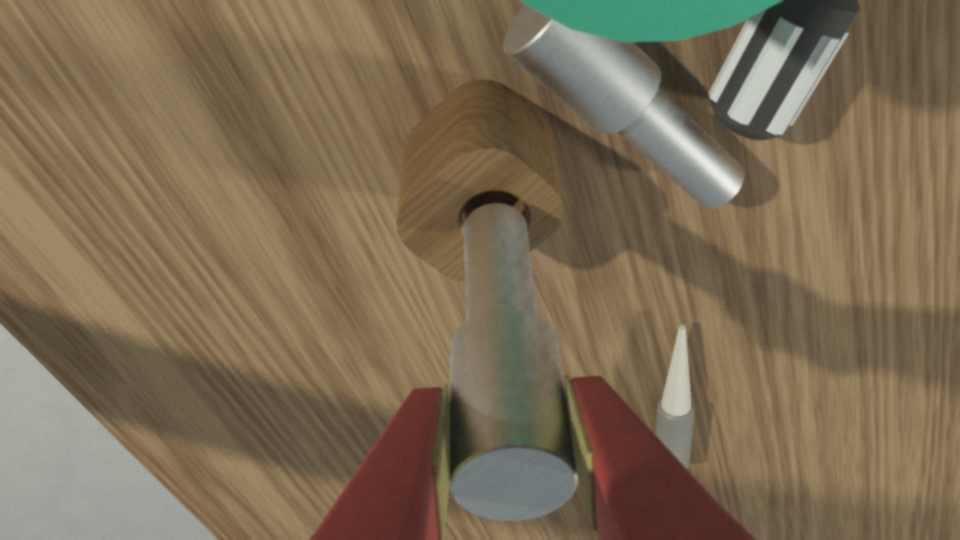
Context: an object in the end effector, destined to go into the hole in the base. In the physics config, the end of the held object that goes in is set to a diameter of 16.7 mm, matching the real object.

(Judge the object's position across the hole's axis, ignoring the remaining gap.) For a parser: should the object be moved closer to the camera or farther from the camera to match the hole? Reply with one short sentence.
It should be moved farther from the camera.
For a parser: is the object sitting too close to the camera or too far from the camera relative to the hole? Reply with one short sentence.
It is too close to the camera.
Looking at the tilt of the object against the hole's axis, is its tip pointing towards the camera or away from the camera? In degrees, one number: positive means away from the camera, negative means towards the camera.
0
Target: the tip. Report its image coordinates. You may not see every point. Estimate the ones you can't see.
(495, 226)
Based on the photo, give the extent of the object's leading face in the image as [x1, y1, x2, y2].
[468, 204, 521, 246]
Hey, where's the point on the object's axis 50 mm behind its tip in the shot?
(505, 363)
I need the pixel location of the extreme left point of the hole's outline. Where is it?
(462, 221)
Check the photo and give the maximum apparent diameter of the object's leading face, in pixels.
53 px
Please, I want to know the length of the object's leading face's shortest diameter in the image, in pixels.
42 px
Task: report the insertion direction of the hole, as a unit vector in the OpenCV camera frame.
[-0.03, -0.65, 0.76]
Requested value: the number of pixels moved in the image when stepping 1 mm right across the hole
3.7
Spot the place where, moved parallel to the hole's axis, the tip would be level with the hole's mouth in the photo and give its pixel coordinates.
(494, 214)
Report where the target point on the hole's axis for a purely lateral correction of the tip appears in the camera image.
(495, 231)
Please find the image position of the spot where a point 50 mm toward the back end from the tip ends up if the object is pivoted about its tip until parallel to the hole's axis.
(505, 363)
